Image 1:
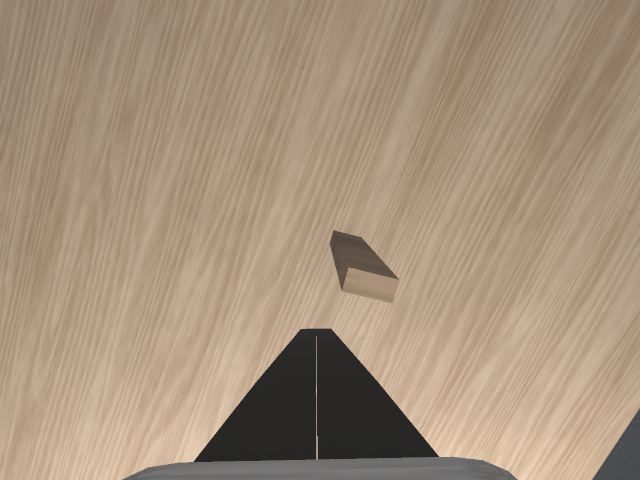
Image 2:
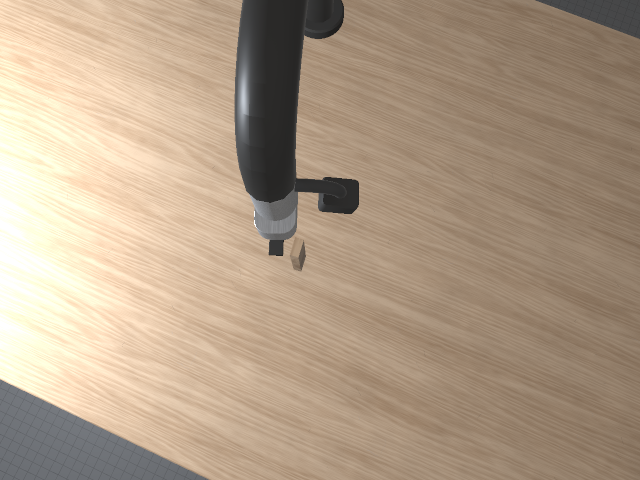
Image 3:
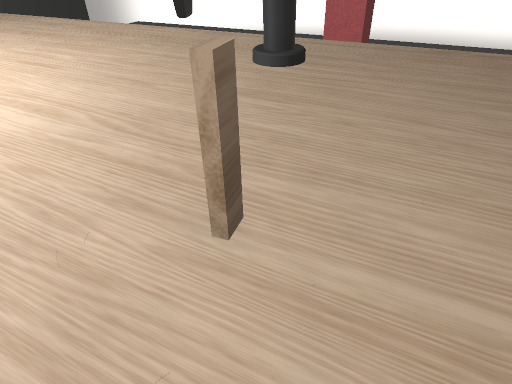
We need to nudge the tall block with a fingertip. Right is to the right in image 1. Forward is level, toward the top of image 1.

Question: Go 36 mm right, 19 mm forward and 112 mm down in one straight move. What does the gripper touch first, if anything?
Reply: The tall block
